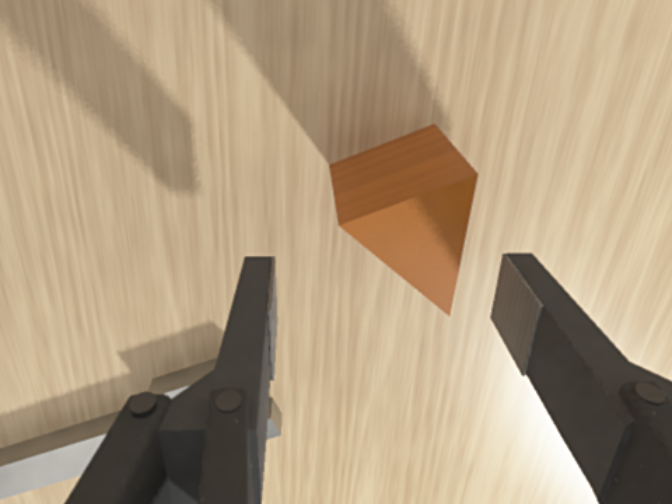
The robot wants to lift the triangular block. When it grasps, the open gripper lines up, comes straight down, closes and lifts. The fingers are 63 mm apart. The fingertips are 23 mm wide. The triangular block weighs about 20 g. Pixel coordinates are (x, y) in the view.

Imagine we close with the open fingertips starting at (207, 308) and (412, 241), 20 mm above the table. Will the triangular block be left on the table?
Yes.
